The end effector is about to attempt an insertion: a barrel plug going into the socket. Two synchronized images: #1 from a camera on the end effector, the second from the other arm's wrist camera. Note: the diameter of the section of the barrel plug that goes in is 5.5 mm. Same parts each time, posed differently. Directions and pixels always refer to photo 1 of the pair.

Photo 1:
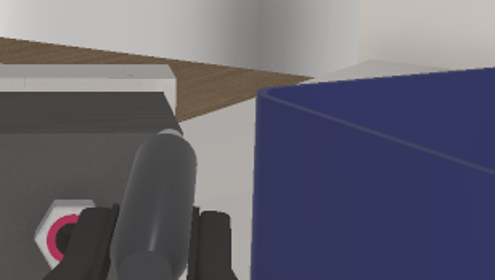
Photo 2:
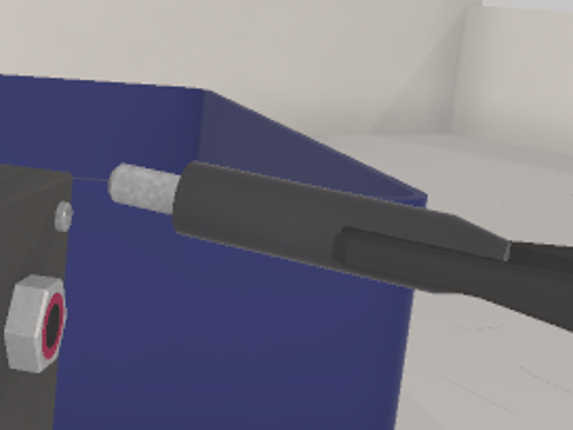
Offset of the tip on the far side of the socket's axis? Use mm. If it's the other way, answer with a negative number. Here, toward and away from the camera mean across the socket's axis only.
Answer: -14.0
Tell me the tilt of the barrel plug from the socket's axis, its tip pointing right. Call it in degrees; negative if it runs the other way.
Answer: 9.4

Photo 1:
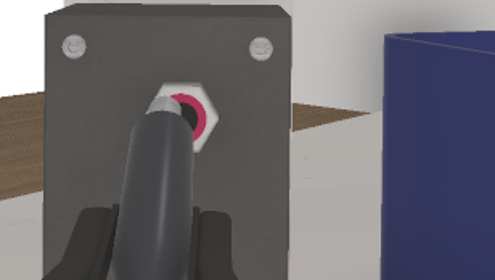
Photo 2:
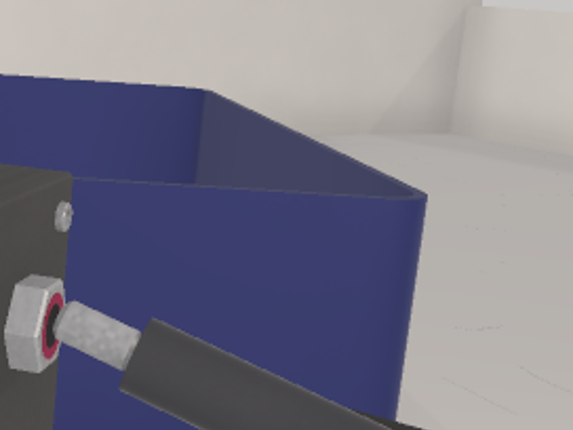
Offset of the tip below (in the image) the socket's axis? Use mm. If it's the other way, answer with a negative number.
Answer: -2.1
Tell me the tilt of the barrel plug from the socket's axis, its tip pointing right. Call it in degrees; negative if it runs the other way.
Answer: -0.9

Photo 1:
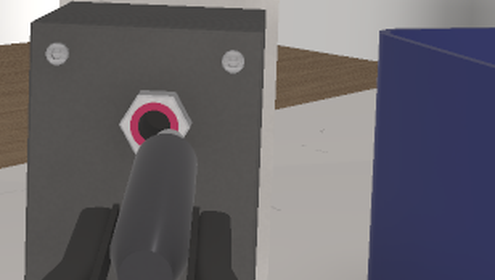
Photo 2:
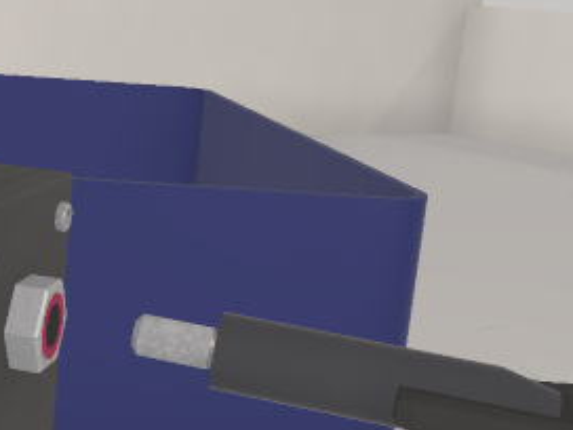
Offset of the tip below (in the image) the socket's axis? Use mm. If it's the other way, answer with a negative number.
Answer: 0.5
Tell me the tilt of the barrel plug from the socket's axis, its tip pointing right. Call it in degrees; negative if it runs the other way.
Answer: -2.9

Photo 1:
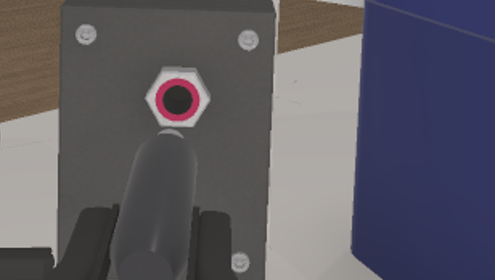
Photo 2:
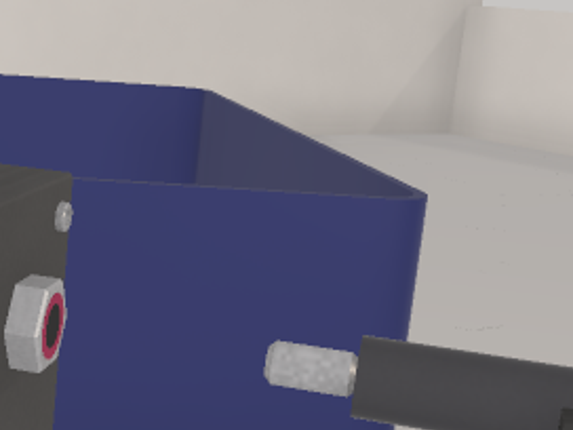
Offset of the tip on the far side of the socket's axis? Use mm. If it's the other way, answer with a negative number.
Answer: 0.0
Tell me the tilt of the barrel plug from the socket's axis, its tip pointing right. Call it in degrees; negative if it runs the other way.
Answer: 0.0

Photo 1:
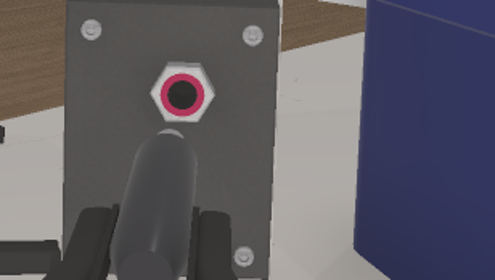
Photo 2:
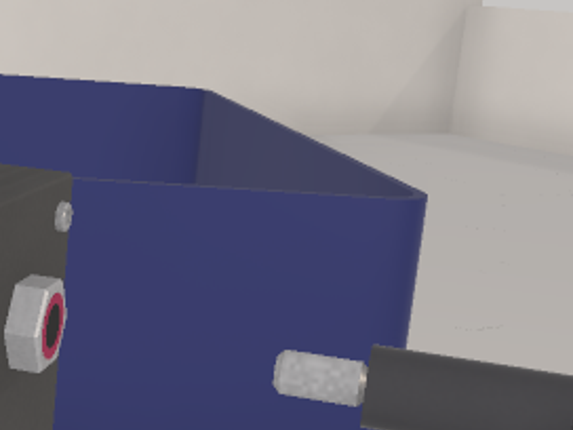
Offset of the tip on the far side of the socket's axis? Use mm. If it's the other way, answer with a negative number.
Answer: 0.9
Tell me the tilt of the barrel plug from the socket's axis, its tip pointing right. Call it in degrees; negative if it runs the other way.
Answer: 0.0
